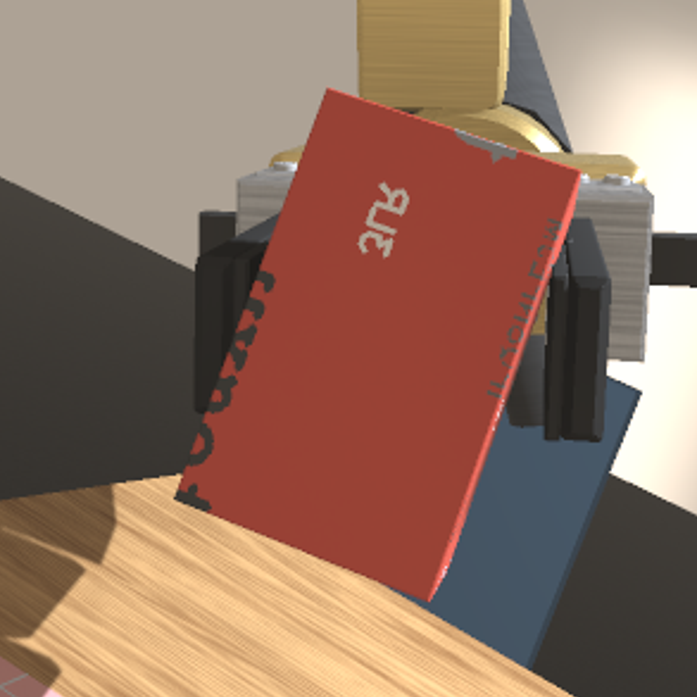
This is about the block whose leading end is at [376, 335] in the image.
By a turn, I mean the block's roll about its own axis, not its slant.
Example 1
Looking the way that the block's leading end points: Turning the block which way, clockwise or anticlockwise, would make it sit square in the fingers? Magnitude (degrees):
clockwise, 16°

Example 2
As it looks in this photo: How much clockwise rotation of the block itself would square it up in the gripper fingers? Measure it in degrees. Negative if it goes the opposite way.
-16

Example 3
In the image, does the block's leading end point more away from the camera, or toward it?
toward

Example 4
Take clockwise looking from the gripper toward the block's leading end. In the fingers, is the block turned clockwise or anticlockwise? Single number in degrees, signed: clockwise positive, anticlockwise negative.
-16

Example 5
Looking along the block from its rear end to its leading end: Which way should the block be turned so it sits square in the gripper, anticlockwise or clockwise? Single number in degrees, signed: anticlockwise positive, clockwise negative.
-16
